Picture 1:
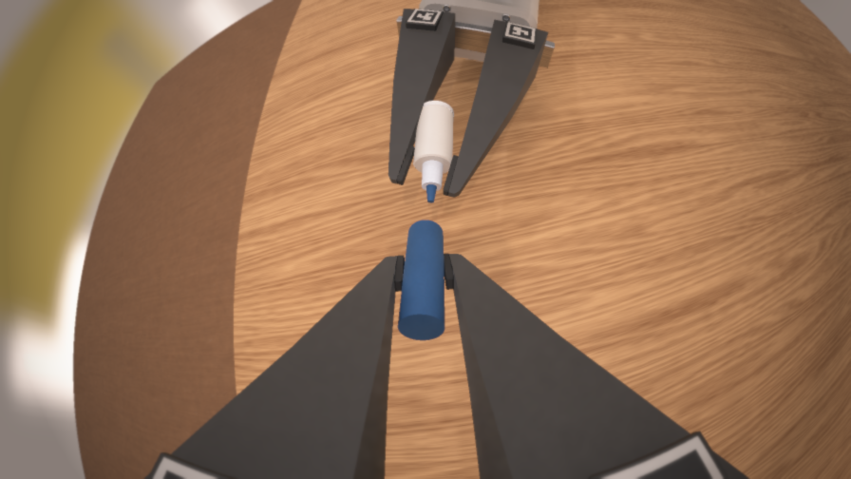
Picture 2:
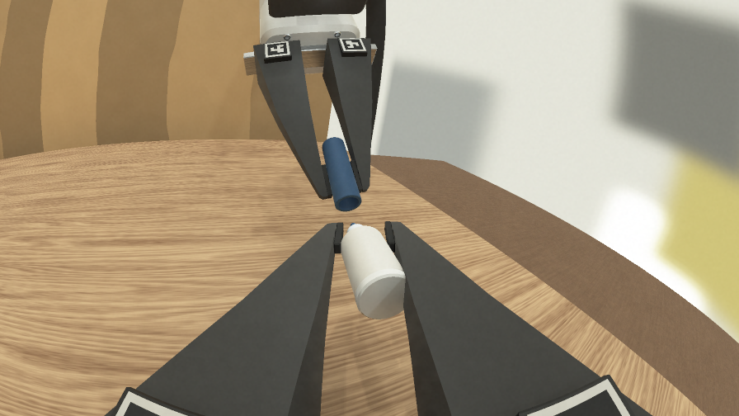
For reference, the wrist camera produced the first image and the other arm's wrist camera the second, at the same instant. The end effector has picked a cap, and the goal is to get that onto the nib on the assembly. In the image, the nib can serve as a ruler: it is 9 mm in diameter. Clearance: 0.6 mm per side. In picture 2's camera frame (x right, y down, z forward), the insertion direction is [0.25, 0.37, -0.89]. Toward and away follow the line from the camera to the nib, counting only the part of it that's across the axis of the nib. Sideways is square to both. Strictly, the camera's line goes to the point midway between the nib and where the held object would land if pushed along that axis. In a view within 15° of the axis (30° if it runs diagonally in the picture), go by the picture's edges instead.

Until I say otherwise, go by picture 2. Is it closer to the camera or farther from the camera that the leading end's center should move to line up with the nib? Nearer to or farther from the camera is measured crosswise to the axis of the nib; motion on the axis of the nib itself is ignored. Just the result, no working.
farther
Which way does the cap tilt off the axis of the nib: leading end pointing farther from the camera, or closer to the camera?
farther
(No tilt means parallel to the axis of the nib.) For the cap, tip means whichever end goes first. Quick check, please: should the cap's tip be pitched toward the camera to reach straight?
Yes
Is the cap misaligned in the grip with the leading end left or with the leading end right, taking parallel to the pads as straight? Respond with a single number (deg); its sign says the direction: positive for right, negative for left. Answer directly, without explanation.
-3.5
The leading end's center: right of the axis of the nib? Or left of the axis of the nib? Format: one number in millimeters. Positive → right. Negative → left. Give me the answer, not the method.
2.3
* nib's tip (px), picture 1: [430, 201]
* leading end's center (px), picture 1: [425, 233]
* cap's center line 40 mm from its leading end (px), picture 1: [421, 323]
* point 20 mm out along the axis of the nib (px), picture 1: [427, 249]
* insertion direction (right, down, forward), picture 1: [0.06, -0.95, 0.31]
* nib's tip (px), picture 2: [353, 225]
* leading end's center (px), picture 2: [348, 203]
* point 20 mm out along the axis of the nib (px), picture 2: [345, 208]
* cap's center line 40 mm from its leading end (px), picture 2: [333, 147]
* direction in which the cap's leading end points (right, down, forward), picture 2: [0.26, 0.80, -0.54]
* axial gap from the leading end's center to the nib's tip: 15.0 mm
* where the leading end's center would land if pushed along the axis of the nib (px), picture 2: [354, 216]
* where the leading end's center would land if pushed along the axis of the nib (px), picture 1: [428, 197]
